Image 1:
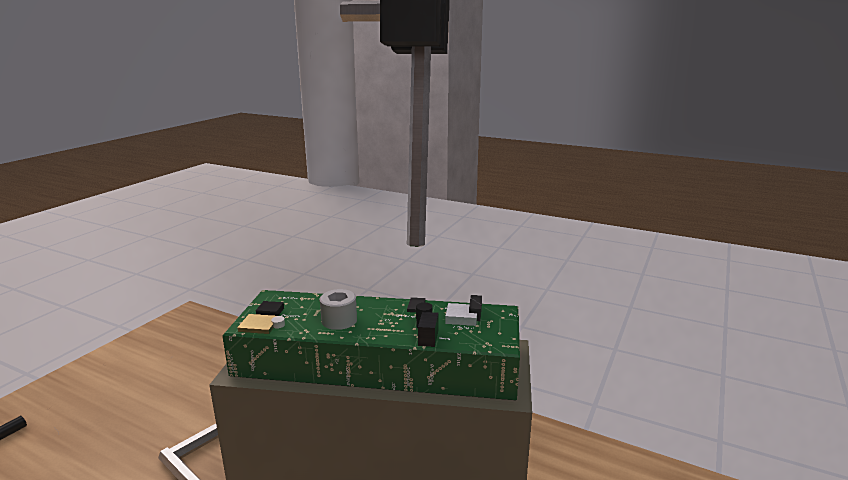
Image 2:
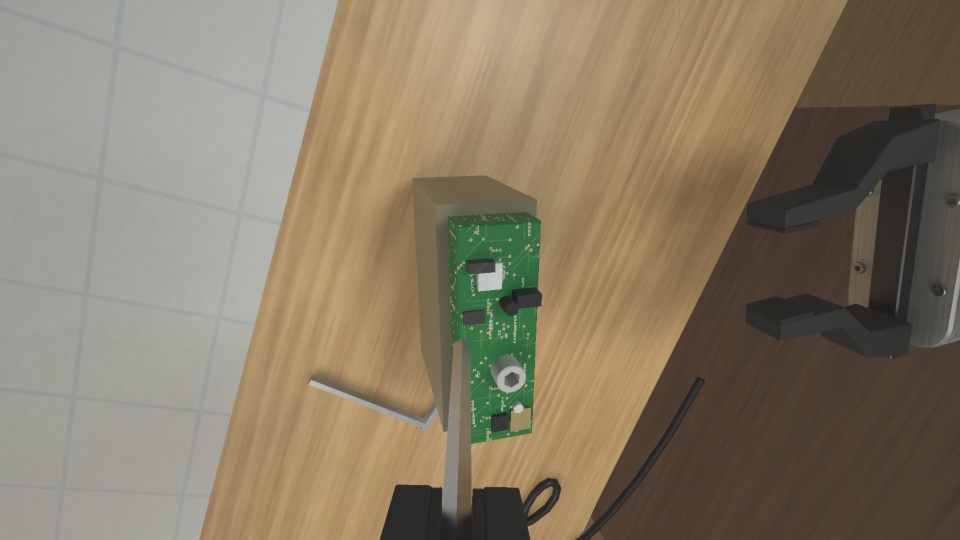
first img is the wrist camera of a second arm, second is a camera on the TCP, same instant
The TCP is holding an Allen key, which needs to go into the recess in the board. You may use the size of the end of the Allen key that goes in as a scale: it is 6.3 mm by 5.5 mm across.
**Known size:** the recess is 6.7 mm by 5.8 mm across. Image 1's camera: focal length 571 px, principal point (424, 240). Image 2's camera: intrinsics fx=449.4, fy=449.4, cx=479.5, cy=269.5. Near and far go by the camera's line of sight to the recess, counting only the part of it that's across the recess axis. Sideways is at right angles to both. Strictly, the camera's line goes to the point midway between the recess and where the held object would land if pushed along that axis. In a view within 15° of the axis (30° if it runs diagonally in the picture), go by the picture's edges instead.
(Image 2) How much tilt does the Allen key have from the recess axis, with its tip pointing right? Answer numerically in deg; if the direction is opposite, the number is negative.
12
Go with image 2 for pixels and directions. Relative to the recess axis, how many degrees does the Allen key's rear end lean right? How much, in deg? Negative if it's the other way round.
-12
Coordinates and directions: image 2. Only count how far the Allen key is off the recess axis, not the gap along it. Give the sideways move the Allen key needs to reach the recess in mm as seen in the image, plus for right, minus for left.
+9.9 mm
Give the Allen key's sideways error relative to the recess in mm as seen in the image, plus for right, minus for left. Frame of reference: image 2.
-9.9 mm
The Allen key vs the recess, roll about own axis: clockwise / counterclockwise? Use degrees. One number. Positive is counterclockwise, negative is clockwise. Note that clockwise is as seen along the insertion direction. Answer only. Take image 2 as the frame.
-3
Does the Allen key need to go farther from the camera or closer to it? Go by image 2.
Farther from the camera, by 28.5 mm.
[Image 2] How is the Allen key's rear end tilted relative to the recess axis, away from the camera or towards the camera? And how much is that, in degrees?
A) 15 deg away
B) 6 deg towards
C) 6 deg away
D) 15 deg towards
B
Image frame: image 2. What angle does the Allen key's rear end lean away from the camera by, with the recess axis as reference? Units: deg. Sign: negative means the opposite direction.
-6
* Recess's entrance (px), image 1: (337, 296)
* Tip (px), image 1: (415, 245)
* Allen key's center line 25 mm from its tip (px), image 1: (417, 171)
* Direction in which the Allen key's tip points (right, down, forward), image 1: [-0.03, 0.99, 0.16]
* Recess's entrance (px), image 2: (511, 379)
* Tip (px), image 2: (462, 347)
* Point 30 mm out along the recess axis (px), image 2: (542, 432)
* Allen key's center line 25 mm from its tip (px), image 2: (460, 392)
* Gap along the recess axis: 10.2 mm
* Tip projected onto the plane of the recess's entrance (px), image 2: (455, 333)
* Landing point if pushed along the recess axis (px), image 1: (416, 272)
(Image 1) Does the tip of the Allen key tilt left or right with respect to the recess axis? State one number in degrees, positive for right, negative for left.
-3
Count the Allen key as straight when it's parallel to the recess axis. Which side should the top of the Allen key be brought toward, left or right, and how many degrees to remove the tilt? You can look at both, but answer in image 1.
Left, 3°
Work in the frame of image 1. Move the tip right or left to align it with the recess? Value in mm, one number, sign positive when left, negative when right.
26.1
